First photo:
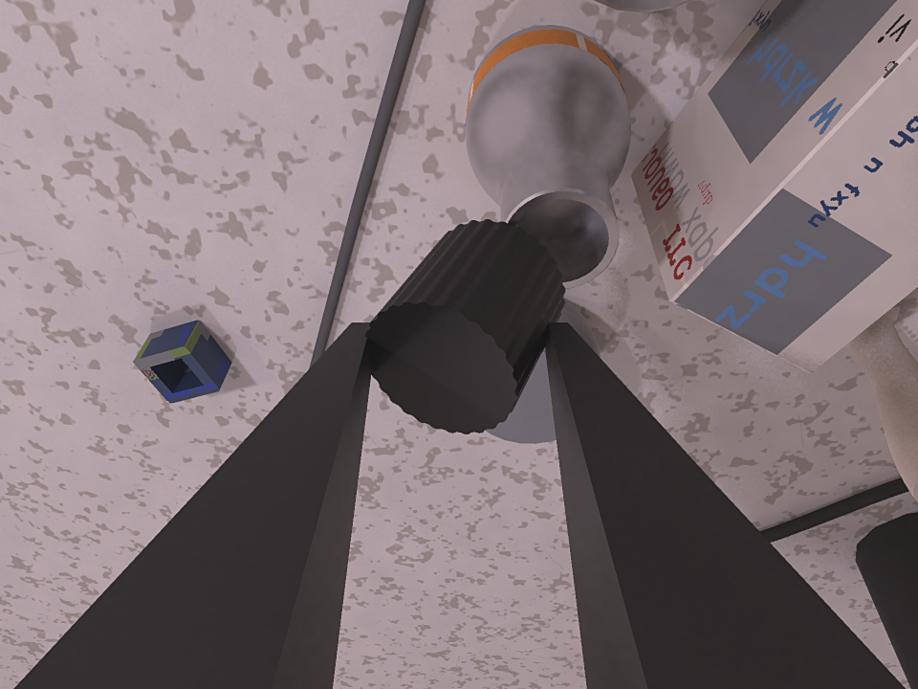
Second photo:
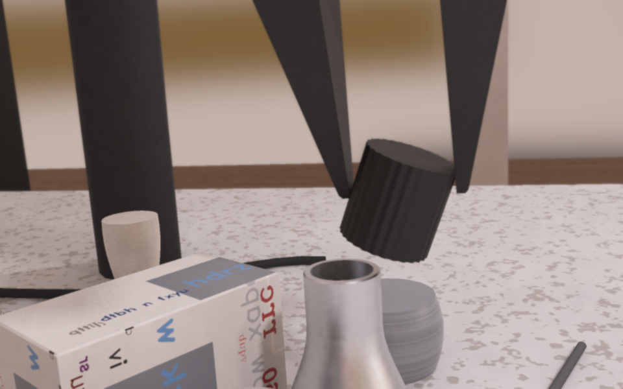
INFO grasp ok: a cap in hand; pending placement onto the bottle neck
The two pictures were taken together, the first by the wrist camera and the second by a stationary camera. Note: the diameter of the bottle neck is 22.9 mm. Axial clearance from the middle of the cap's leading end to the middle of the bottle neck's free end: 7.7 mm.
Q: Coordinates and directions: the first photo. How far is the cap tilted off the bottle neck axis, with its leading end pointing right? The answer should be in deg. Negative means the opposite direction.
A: 20

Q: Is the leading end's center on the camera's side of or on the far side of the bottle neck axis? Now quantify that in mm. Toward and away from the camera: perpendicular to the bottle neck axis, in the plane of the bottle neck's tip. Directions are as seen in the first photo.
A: far side, 3.4 mm

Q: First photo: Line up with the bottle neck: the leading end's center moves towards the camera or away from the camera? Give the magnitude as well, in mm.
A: towards, 3.4 mm

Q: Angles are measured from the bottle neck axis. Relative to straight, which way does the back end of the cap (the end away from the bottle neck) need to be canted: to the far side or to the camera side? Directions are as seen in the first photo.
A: Far side

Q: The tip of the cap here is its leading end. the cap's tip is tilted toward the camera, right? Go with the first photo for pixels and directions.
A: no
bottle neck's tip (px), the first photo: (559, 242)
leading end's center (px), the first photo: (496, 283)
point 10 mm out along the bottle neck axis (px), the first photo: (562, 272)
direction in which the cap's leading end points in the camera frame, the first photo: [0.38, -0.59, 0.71]
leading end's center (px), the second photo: (383, 241)
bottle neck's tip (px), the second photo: (341, 269)
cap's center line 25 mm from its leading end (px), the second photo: (409, 162)
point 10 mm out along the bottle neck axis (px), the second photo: (340, 237)
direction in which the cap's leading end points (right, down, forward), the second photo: [-0.27, 0.91, 0.31]
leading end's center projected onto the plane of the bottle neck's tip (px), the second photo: (384, 266)
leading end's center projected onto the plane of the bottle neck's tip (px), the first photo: (496, 261)

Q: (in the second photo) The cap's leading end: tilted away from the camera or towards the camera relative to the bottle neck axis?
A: away

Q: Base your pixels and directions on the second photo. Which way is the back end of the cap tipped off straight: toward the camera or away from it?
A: The back end is tipped toward the camera.
